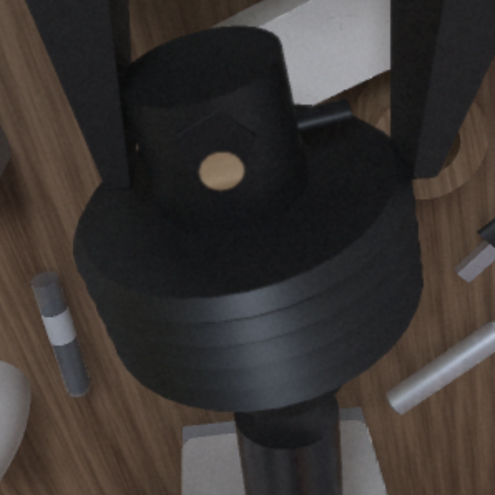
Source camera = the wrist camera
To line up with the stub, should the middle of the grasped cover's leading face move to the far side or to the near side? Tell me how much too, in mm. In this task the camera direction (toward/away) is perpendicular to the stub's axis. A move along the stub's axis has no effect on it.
Far side, 2.2 mm

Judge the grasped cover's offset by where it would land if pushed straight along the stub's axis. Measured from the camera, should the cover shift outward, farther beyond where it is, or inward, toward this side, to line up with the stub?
Outward

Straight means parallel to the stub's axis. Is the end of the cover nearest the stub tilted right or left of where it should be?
right

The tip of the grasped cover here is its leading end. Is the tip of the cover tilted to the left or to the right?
The tip is tilted to the right.

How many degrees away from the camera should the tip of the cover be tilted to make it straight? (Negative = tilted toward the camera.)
-7°
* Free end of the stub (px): (285, 409)
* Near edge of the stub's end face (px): (289, 449)
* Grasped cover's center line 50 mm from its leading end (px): (225, 158)
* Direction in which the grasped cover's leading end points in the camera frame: [0.25, 0.78, 0.58]
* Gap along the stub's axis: 14.6 mm
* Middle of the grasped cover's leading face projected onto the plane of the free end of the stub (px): (288, 416)
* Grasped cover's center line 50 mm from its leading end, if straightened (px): (260, 134)
